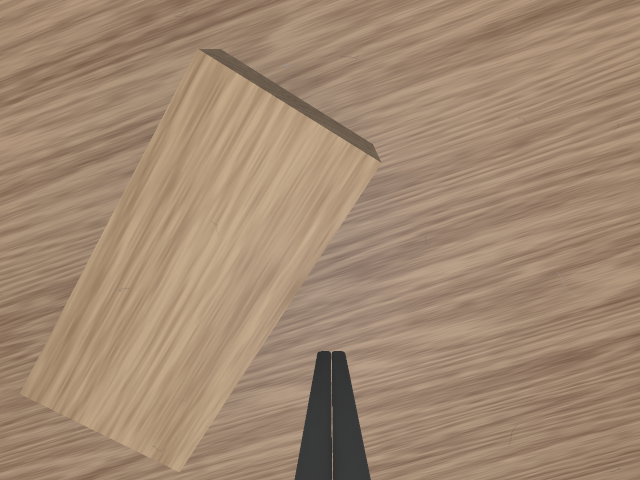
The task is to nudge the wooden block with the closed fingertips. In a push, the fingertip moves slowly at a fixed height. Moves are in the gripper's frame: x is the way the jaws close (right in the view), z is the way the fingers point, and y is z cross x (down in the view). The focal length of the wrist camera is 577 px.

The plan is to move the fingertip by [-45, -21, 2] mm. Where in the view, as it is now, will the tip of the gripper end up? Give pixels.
[165, 289]

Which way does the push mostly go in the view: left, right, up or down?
left

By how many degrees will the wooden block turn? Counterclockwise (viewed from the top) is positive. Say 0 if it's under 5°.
-18
